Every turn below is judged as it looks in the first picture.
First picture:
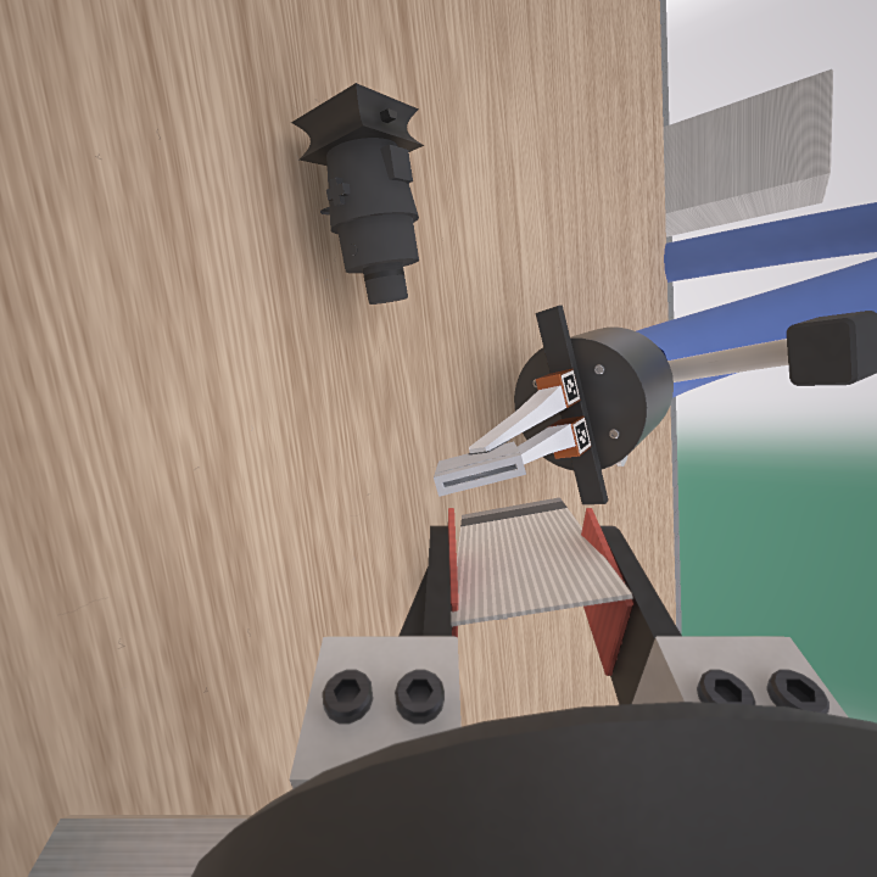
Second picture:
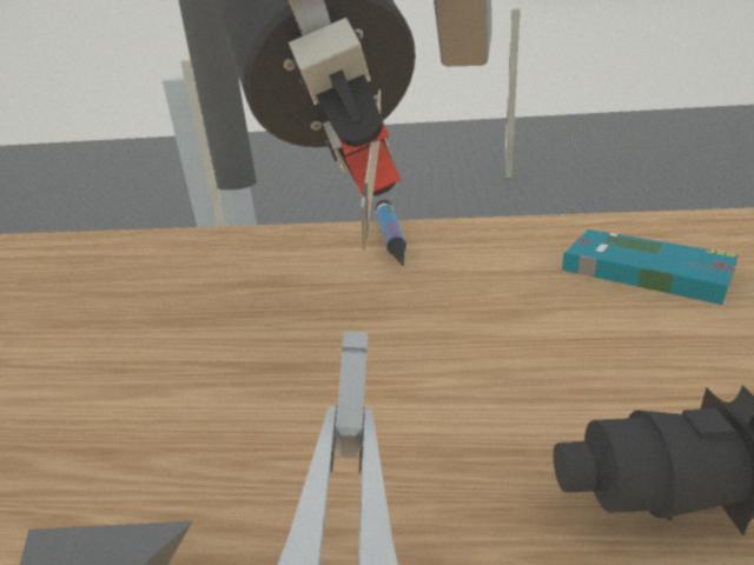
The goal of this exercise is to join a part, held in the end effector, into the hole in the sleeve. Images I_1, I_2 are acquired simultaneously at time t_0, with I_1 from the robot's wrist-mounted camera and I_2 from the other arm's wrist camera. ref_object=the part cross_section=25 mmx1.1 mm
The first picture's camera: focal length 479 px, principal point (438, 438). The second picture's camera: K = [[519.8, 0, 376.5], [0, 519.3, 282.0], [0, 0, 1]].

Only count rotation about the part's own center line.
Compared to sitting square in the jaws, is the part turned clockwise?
no
